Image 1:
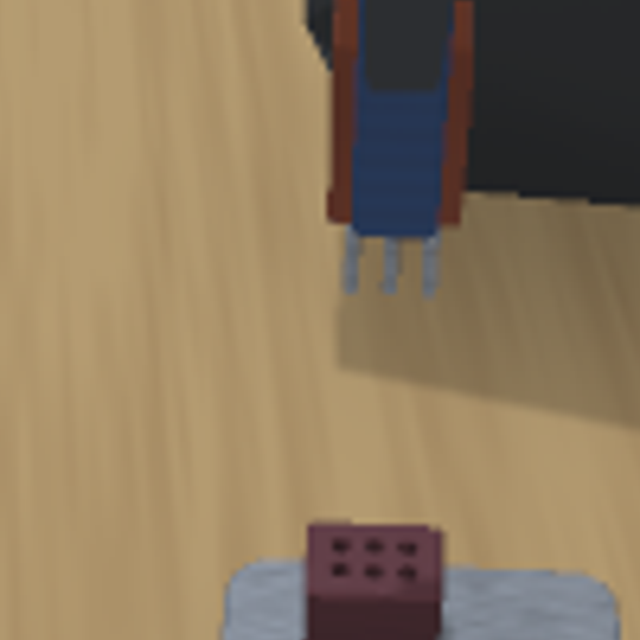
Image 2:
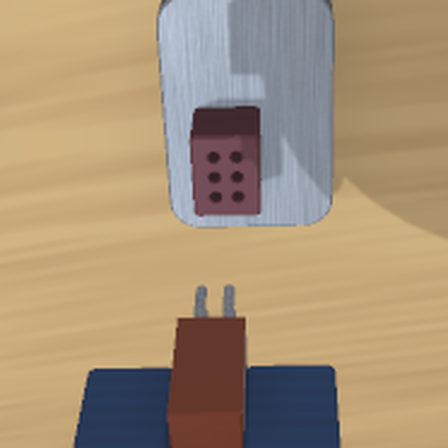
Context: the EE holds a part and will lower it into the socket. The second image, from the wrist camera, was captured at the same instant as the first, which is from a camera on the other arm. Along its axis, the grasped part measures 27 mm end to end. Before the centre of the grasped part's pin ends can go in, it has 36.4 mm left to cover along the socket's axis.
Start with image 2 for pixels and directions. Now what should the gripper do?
It's lined up and straight, so push it straight in.

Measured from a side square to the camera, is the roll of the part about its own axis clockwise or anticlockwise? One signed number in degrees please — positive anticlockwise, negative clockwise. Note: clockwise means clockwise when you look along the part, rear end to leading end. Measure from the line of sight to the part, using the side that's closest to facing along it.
6
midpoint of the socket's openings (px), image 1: [374, 558]
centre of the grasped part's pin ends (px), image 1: [389, 278]
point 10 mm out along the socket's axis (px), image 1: [378, 488]
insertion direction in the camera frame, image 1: [0.00, 0.70, 0.71]
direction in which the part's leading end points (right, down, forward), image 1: [0.00, 0.70, 0.71]
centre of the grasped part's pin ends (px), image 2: [216, 312]
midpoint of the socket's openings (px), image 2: [226, 177]
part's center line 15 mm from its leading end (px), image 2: [212, 386]
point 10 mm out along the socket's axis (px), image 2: [223, 209]
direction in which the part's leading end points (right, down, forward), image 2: [0.01, -0.68, 0.74]
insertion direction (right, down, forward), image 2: [0.01, -0.68, 0.74]
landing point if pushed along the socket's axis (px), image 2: [226, 177]
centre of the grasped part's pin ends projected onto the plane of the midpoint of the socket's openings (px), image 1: [374, 558]

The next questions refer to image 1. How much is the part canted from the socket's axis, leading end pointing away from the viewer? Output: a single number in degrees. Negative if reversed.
0

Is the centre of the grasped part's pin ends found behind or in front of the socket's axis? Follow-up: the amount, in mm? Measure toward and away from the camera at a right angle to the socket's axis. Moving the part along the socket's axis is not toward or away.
0 mm
